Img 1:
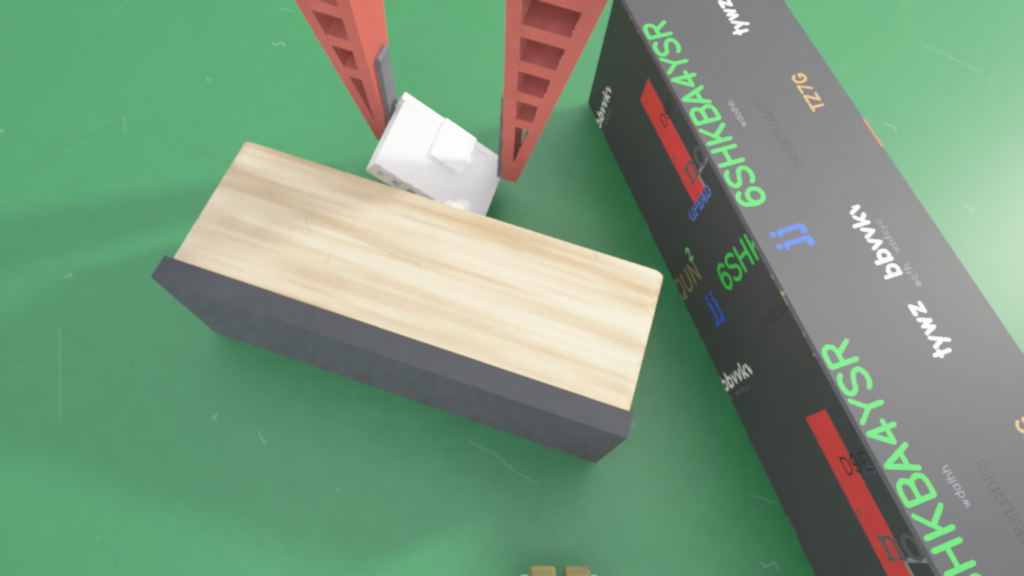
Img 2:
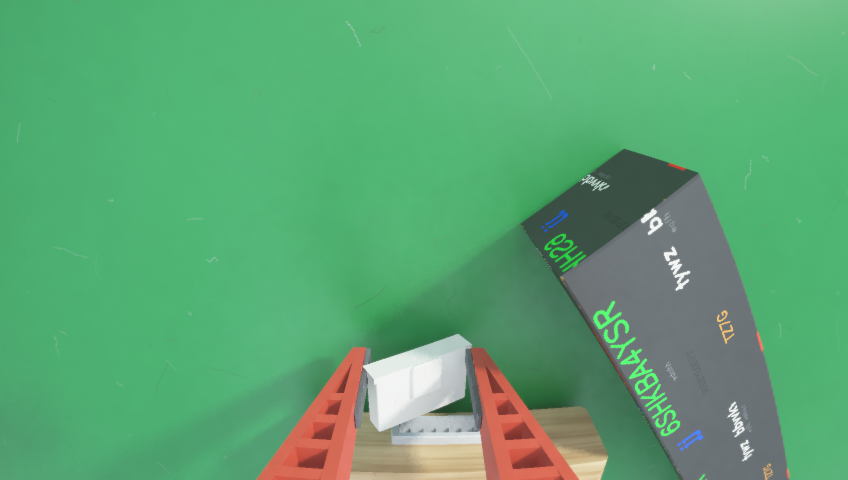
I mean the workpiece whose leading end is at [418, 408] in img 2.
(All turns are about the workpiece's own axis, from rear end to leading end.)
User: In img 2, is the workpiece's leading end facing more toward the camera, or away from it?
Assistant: away
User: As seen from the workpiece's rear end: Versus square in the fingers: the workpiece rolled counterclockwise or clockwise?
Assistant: counterclockwise
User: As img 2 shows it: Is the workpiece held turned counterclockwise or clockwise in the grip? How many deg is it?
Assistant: counterclockwise, 32 degrees
